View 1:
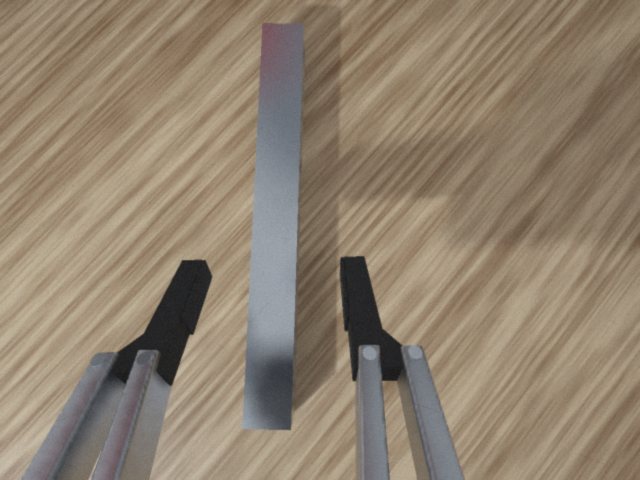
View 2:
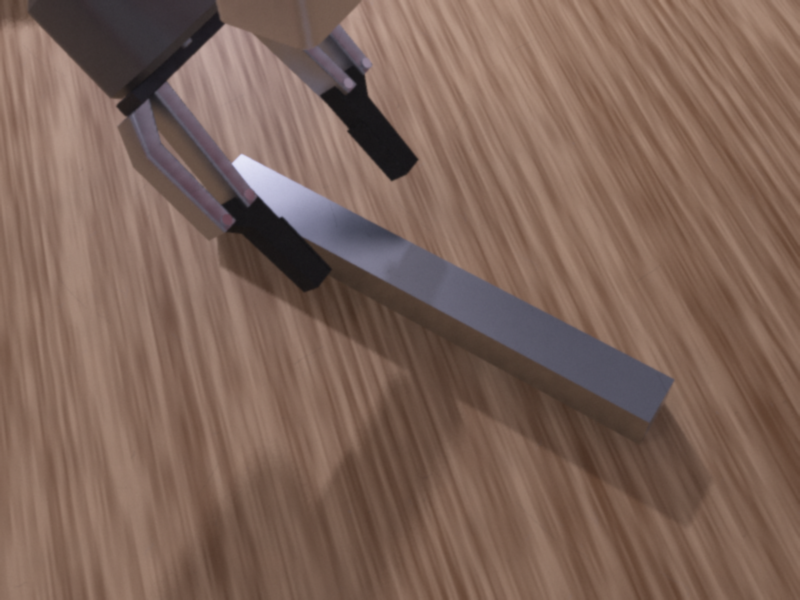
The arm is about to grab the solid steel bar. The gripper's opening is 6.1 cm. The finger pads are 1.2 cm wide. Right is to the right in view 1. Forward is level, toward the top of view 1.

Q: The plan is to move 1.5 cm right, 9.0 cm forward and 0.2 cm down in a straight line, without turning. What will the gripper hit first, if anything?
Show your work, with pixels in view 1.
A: Path of the gripper's tip: (274, 266) to (307, 90)
Height above the table: 3.9 cm to 3.6 cm
Nothing is in the way.
Answer: Nothing
